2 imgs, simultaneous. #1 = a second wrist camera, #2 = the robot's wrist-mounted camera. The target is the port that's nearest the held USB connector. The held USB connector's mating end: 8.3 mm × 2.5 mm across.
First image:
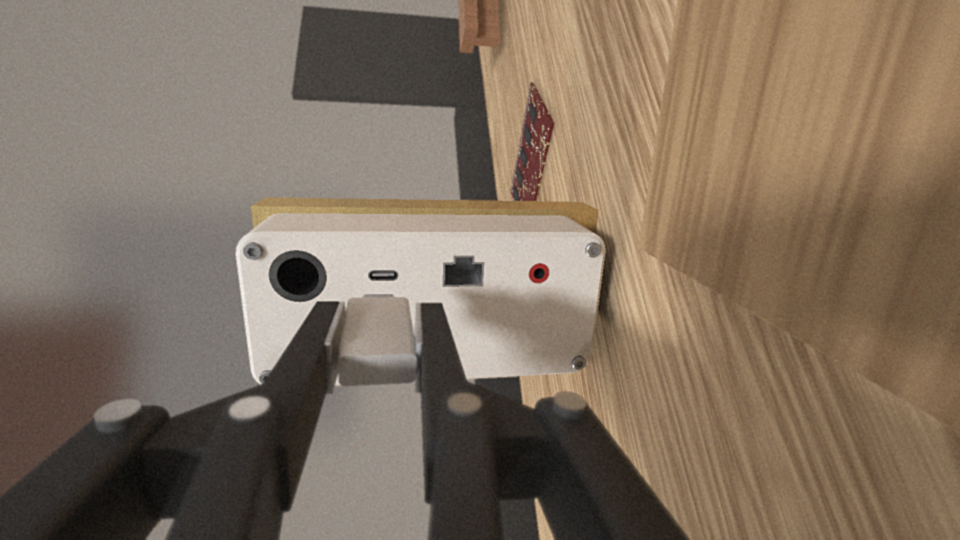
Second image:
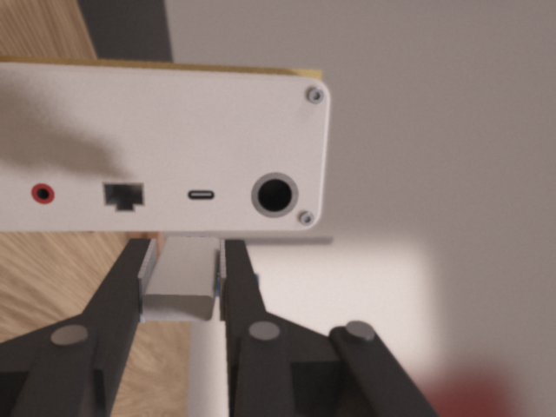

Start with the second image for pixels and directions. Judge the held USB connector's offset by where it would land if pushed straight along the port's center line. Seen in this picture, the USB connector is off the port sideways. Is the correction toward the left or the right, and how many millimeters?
Toward the left, 0.8 mm
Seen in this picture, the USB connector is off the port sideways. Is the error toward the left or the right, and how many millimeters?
Toward the right, 0.8 mm
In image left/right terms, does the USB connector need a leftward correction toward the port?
Yes
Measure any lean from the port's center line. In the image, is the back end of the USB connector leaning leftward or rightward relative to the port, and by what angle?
Leftward, 2°
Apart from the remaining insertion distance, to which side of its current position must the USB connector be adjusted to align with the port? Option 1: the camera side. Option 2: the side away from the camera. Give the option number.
1
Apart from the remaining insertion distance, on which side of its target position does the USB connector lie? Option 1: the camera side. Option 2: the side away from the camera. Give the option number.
2
